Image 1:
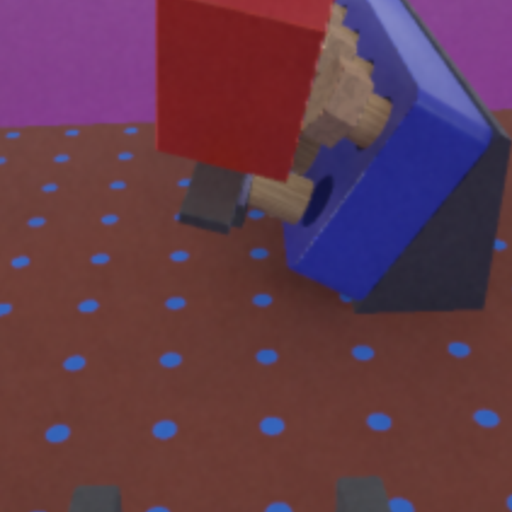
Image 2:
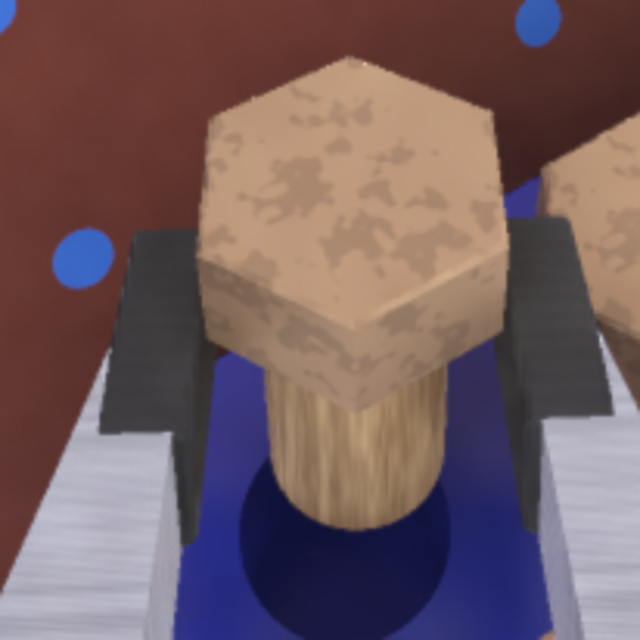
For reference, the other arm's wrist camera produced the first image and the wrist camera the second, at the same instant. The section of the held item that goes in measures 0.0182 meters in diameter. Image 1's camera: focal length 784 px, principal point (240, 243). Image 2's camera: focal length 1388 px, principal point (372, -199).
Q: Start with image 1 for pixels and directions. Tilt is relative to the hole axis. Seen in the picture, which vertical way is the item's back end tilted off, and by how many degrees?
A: Down, 4.7°

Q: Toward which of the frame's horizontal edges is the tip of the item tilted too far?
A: Toward the top edge

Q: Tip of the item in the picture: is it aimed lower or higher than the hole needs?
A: higher

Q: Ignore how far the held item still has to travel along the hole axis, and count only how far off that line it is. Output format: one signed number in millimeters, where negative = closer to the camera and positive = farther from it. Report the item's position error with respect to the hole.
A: 6.7

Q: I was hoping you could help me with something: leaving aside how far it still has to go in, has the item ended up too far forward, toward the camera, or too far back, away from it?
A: back

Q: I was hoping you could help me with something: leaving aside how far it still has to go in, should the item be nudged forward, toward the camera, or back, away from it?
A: forward

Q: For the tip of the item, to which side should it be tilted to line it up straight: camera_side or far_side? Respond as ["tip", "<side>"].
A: ["tip", "far_side"]

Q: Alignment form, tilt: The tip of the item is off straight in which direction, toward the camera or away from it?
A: The tip is off straight by 6.4° toward the camera.

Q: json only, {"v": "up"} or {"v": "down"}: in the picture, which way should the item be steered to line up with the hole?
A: {"v": "up"}

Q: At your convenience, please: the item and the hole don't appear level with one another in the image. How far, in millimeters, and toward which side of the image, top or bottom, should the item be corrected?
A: Toward the top, 3.4 mm

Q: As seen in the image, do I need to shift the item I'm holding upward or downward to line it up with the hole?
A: upward
